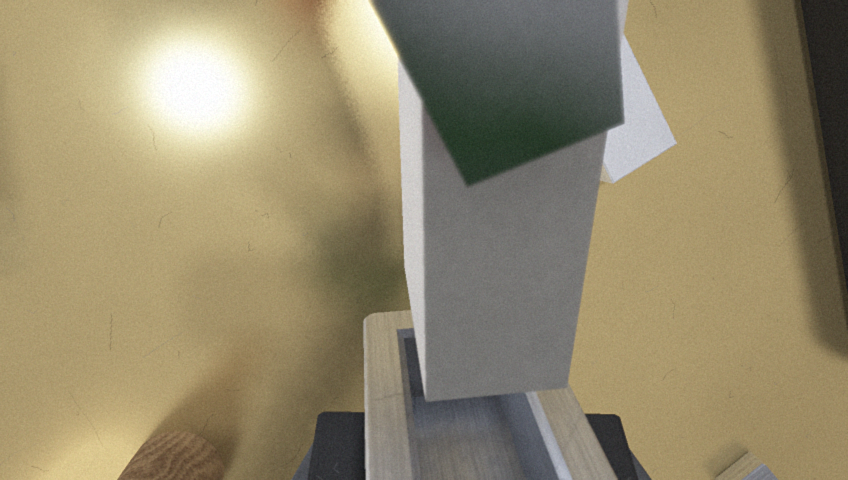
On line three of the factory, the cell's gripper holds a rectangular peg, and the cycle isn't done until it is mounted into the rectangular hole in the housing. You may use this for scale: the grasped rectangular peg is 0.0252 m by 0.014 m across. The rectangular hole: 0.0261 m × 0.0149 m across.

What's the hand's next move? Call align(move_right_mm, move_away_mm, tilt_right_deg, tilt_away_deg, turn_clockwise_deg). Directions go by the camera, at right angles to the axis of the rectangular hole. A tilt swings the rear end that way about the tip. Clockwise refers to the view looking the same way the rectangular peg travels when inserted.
align(0.0, -0.2, 0, 0, 0)
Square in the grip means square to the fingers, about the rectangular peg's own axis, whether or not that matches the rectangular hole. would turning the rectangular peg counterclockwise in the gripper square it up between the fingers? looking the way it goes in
no
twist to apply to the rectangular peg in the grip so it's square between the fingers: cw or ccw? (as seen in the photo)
cw
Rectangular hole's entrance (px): (469, 391)
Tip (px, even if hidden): (471, 321)
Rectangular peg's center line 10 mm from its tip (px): (474, 248)
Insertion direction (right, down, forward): [0.01, 0.88, 0.47]
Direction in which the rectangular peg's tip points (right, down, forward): [0.01, 0.88, 0.47]
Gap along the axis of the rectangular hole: 11.1 mm
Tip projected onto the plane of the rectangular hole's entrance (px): (469, 390)
